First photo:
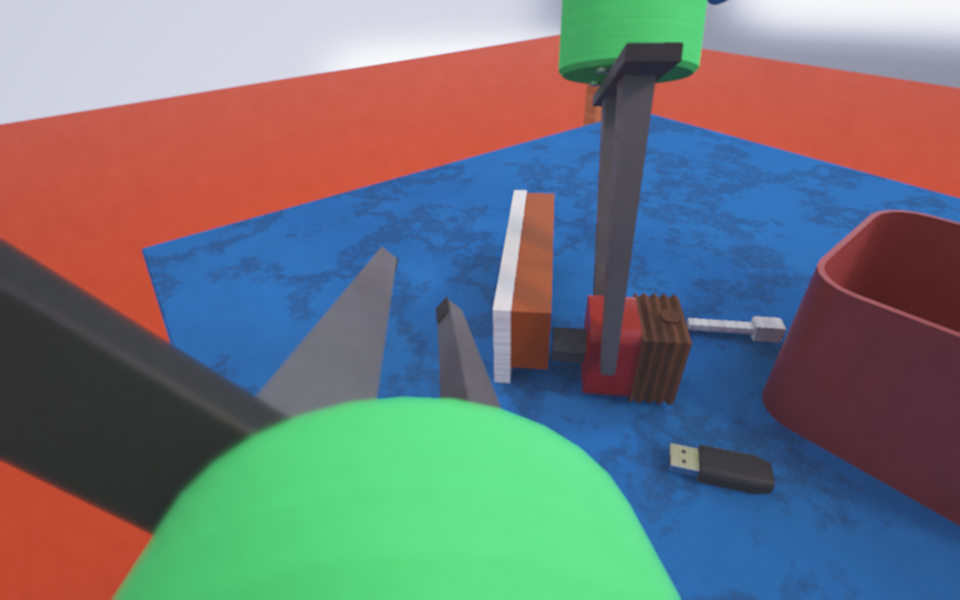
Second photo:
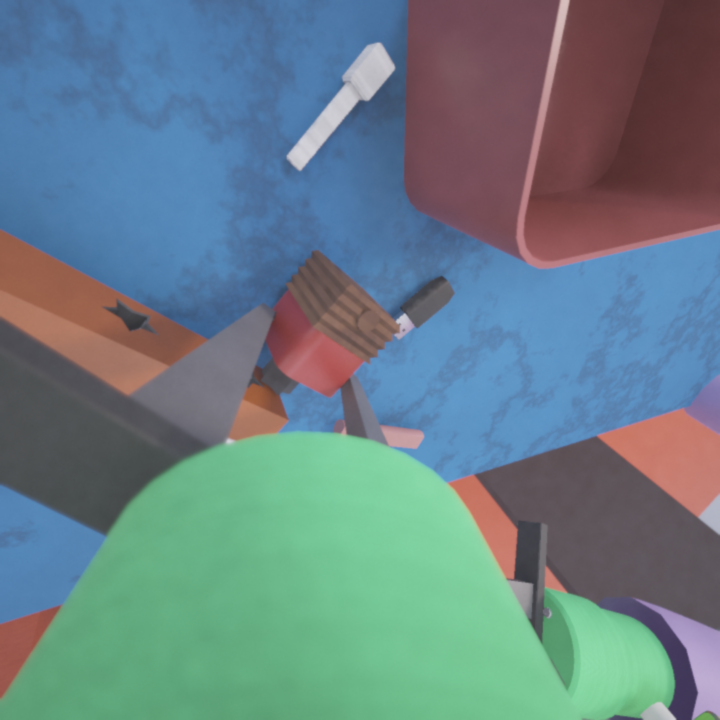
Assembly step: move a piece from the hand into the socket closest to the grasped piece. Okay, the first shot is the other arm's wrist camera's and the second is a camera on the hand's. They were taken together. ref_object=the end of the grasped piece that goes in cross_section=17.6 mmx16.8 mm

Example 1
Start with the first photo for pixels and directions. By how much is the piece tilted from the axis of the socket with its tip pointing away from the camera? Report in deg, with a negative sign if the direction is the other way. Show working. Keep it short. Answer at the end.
Tip at (552, 342)
50 mm back along its center line: (654, 348)
If it were straight, that would be at (654, 348)
The difference has a component of 0.0 px away from the camera
At about 0.46 px/mm, that's 0.0 / 0.46 = 0.0 mm
Its tail end leans asin(0.0 / 50) = 0° that way
=> 0
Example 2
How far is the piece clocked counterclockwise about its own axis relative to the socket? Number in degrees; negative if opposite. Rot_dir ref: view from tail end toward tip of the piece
2
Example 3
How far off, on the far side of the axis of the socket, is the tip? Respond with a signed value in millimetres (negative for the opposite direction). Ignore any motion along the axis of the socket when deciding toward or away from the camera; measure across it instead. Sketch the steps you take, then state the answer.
The first photo: tip at (552, 342), socket at (549, 323)
The second photo: tip at (273, 384), socket at (244, 373)
Let g be the gap along the axis, d the offset away from the first photo's camera, and s the offset downward in the first photo
s ≈ 9.8 mm
In the first photo it looks 2.0 mm out along the axis: 1.0 g - 0.02 d = 2.0
In the second photo it looks 13.4 mm across the axis (right is positive): -0.98 d + 0.21 s = 13.4
Solving: g = 1.8 mm, d = -11.6 mm
=> -11.6
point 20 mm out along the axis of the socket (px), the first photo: (588, 325)
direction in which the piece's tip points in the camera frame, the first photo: [-0.99, -0.05, 0.12]
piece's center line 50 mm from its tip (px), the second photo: (342, 304)
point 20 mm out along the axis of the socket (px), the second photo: (272, 341)
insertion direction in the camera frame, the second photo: [-0.66, 0.72, 0.19]
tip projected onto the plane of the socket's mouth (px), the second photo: (271, 387)
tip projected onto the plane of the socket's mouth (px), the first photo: (549, 342)
